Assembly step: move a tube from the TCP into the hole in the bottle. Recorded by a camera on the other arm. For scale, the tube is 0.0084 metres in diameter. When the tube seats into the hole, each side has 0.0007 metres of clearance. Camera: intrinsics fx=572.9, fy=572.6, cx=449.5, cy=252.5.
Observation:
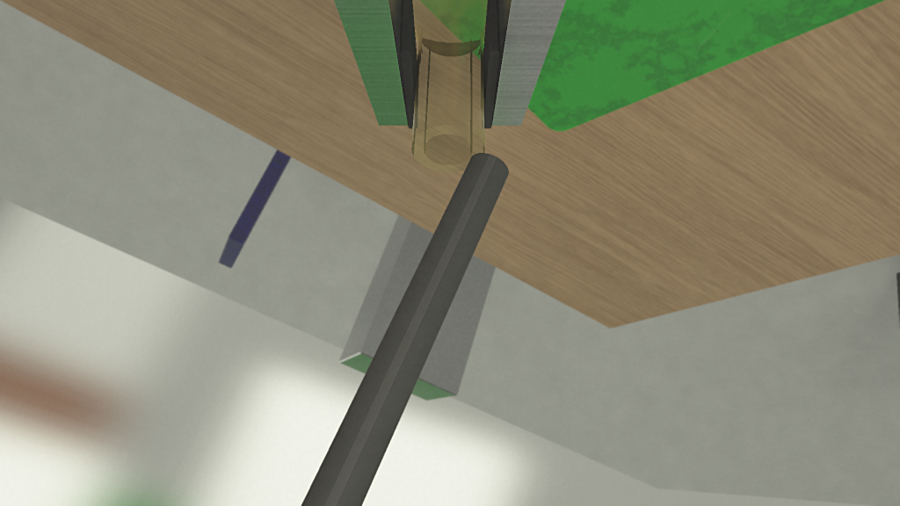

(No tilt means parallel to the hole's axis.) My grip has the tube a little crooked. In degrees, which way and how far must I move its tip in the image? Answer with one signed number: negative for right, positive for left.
21°

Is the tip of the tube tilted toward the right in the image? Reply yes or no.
yes

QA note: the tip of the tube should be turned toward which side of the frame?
Left

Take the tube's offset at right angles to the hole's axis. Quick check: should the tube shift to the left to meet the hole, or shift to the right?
It should shift to the left.

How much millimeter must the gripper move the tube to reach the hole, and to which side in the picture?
8 mm to the left

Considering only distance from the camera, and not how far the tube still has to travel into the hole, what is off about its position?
It is too far from the camera

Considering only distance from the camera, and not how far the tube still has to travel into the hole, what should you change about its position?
Move it closer to the camera

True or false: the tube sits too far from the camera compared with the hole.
True
